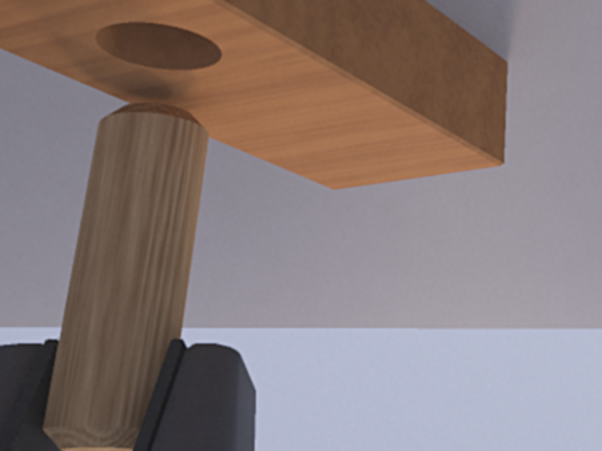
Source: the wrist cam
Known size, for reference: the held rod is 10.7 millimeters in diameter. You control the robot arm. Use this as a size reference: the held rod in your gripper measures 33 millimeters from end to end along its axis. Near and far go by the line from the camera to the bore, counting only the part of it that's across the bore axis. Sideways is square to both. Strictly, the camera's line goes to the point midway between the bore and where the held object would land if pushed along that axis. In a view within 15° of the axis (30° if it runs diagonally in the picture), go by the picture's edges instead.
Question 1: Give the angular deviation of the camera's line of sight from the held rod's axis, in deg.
71°
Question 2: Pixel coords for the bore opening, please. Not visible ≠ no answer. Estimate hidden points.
(159, 47)
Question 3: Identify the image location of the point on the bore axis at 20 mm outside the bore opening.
(124, 256)
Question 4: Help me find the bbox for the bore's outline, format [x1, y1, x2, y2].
[95, 22, 221, 70]
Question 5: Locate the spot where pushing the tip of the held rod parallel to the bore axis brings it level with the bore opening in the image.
(160, 98)
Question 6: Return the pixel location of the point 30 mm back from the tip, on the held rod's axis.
(109, 413)
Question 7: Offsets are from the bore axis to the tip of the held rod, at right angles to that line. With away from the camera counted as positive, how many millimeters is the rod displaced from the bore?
14.1 mm
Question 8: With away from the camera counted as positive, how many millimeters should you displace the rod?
-14.1 mm
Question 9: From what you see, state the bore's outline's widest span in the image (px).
128 px
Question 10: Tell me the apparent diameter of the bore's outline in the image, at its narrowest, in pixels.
45 px
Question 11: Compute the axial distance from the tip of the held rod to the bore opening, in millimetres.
1.8 mm
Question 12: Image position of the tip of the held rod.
(157, 115)
